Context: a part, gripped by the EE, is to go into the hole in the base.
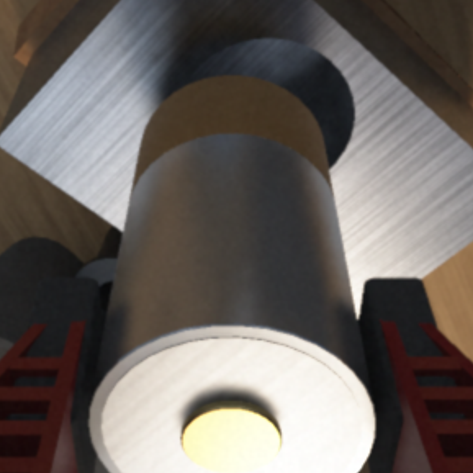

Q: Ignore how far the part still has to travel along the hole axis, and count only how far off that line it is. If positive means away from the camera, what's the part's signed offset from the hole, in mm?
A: +1 mm
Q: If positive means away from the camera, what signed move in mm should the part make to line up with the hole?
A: -1 mm
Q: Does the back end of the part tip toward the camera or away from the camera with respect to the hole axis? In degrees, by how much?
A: Toward, 1°
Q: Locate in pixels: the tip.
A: (232, 158)
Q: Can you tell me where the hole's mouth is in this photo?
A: (265, 121)
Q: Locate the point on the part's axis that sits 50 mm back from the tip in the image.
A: (231, 363)
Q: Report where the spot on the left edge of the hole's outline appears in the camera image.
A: (176, 130)
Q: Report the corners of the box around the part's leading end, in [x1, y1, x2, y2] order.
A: [139, 74, 324, 232]
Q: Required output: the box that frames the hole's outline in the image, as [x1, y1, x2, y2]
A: [175, 38, 354, 195]
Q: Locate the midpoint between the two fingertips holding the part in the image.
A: (229, 326)
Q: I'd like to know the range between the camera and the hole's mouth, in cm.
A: 15.2 cm
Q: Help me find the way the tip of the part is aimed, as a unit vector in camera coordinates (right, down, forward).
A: [0.03, -0.53, 0.84]
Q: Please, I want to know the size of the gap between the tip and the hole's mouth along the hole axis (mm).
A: 10 mm
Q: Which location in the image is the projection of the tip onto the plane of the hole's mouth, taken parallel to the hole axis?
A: (230, 131)
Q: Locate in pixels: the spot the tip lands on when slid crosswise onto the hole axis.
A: (268, 149)
